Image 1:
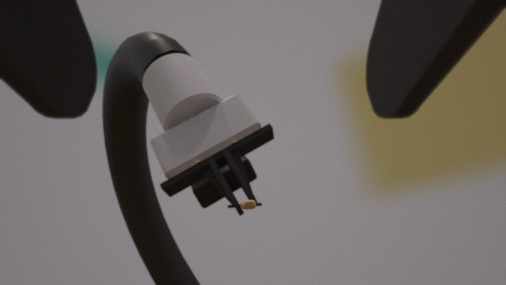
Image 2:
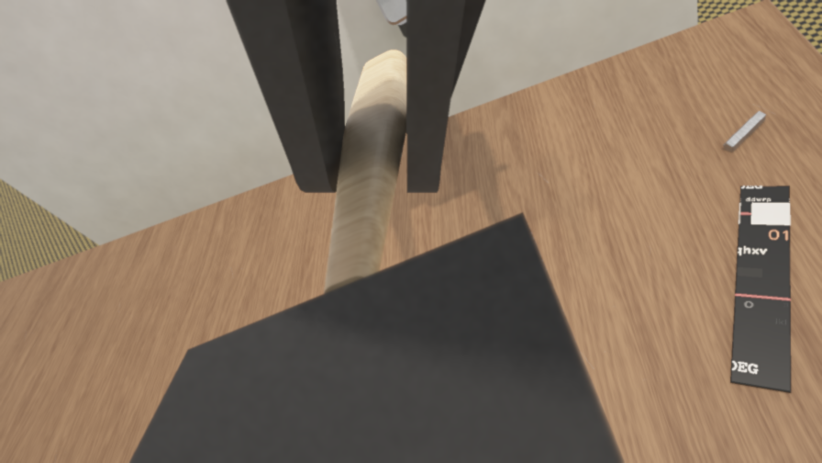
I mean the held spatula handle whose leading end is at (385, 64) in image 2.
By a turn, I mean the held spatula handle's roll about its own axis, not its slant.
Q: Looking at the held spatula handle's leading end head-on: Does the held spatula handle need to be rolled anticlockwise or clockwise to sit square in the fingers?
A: Anticlockwise
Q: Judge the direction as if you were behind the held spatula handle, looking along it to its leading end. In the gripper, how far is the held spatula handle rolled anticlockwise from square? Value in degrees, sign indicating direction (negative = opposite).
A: 26
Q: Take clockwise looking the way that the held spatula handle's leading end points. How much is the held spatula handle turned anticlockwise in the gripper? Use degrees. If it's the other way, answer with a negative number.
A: 26
